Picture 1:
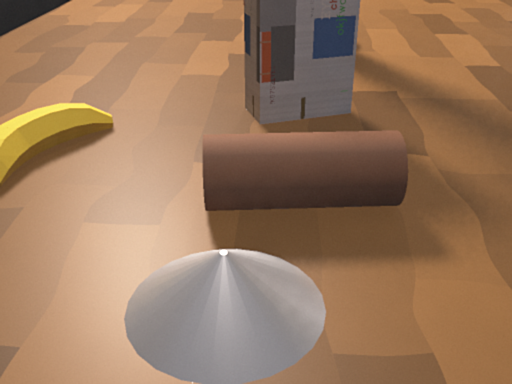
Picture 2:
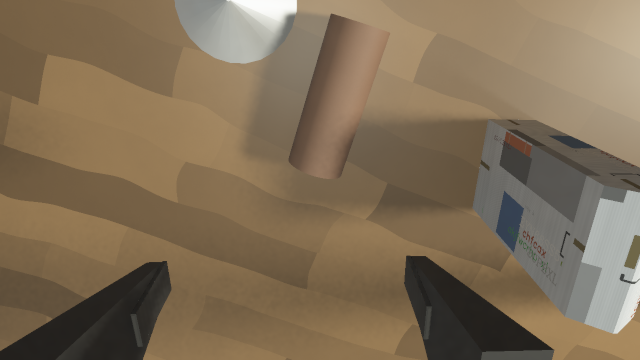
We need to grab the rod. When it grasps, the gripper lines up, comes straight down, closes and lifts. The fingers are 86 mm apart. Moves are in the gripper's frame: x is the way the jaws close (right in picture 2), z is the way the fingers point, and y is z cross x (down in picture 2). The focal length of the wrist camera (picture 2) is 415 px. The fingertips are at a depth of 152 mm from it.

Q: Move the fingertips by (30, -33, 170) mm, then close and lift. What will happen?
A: It's held firmly, and lifts cleanly.
